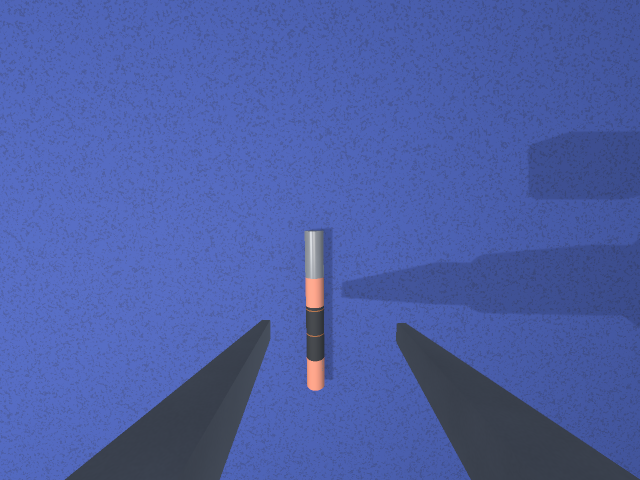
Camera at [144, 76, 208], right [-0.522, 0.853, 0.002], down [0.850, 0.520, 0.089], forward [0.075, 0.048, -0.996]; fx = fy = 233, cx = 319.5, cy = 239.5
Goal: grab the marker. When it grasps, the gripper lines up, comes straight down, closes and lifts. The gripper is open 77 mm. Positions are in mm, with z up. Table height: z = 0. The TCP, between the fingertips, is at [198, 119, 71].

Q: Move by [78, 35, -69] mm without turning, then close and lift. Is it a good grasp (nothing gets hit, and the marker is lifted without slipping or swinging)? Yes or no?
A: Yes

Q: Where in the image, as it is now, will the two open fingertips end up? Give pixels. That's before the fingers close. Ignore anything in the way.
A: [276, 380] and [358, 382]

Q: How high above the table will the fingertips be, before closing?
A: 2 mm
